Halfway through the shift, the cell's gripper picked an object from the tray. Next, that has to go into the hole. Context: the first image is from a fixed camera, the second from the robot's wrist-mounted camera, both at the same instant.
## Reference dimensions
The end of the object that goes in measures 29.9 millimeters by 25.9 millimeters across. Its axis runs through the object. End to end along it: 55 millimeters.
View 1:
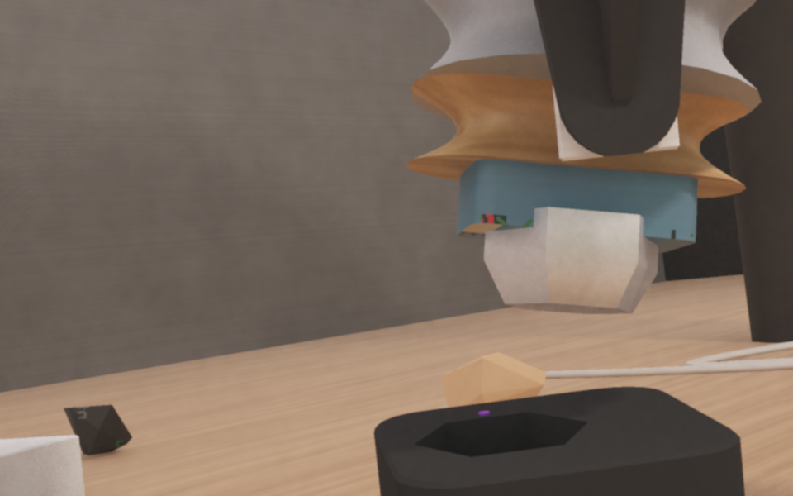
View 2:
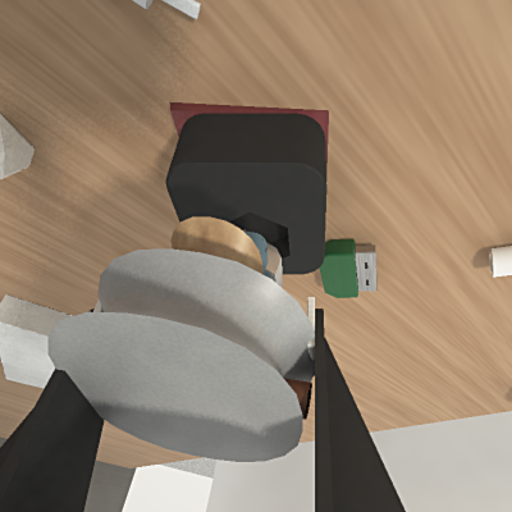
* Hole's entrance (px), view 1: (501, 433)
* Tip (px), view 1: (568, 308)
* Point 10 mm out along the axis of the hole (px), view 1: (496, 374)
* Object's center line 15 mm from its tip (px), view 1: (573, 220)
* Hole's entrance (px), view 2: (254, 242)
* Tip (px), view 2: (248, 258)
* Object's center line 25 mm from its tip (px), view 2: (223, 311)
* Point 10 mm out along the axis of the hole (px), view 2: (252, 262)
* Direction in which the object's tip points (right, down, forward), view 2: [0.17, -0.70, 0.69]
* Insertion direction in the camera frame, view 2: [0.00, -0.84, 0.55]
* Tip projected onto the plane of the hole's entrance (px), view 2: (253, 216)
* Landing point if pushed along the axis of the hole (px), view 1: (579, 424)

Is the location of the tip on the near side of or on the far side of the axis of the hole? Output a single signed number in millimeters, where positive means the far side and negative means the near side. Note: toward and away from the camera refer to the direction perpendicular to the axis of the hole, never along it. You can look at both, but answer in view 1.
1.5

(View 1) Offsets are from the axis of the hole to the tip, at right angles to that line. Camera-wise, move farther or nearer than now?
Nearer

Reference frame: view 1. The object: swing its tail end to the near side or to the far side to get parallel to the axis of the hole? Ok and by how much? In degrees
12° to the near side

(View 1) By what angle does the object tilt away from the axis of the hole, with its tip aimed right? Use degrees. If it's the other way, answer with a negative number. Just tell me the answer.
-9

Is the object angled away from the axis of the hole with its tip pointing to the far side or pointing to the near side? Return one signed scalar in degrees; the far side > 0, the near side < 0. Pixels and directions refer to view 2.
9

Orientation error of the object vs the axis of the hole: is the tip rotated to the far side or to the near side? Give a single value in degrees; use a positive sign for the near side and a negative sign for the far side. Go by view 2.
-9
